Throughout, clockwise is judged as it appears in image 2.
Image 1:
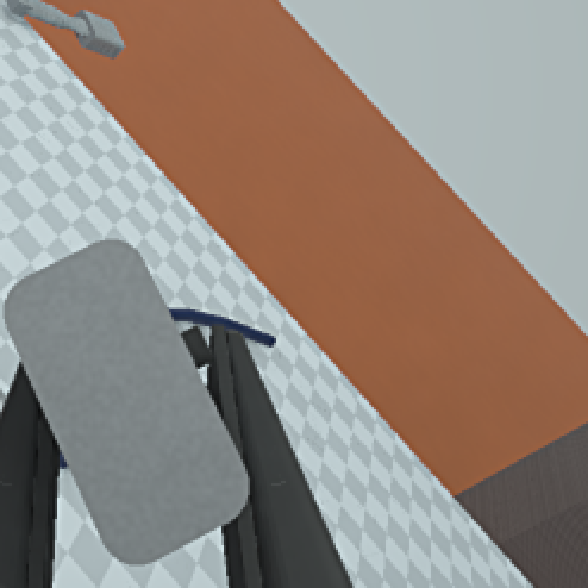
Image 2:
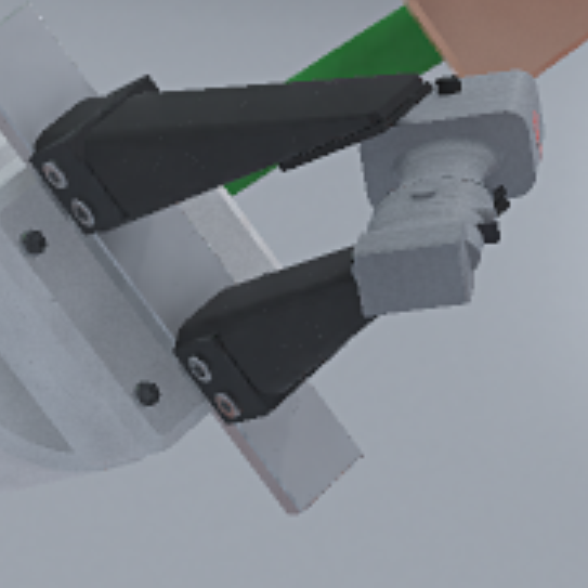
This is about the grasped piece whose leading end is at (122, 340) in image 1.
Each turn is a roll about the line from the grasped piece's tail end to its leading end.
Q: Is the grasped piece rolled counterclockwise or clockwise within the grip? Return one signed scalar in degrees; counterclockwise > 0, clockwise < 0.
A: -26

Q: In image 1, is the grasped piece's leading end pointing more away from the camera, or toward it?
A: away

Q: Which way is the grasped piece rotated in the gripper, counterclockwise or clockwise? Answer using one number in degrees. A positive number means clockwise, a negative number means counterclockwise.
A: 26
